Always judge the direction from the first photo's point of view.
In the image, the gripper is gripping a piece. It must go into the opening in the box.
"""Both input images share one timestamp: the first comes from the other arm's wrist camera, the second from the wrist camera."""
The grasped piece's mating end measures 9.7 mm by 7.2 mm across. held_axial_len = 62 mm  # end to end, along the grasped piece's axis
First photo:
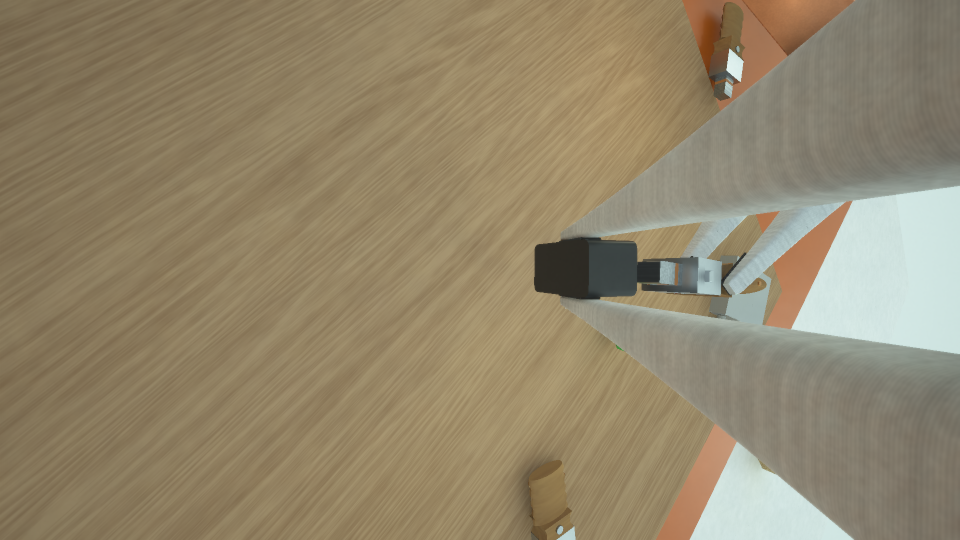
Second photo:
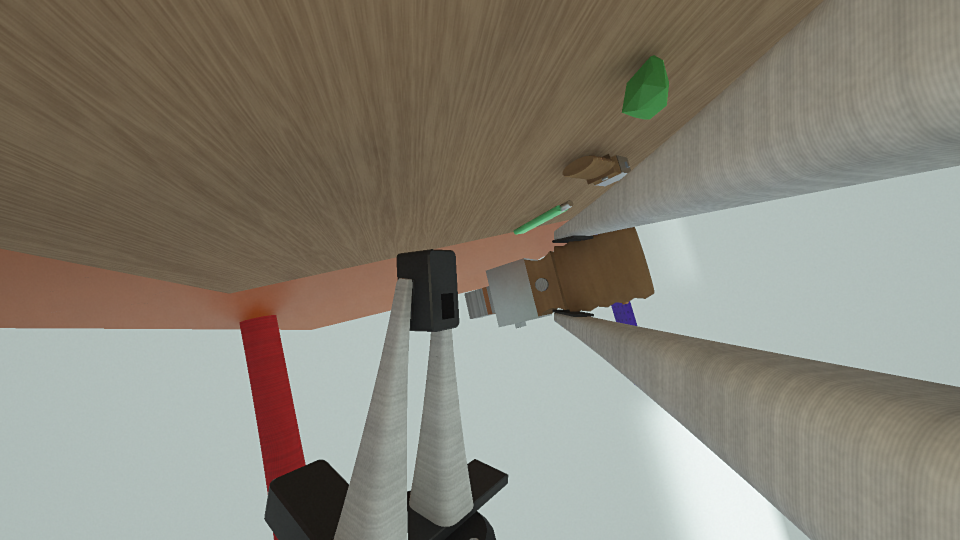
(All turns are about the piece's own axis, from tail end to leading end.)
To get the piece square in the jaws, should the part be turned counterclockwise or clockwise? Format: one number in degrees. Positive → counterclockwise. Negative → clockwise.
-1

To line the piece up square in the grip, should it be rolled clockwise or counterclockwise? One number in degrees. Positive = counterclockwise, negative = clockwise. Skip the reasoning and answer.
-1

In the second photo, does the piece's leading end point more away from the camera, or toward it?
Away
